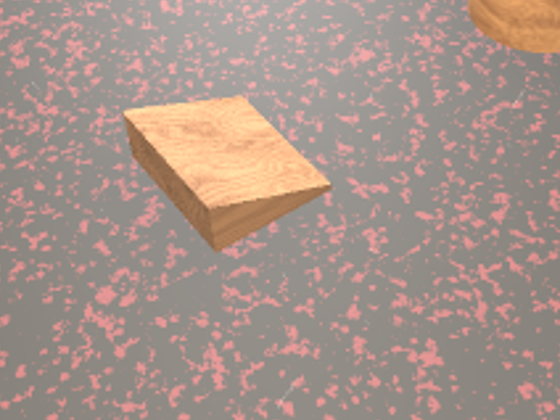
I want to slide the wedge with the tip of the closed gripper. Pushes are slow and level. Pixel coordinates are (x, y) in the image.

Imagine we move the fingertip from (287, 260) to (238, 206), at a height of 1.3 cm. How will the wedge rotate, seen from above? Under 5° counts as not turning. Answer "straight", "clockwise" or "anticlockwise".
straight
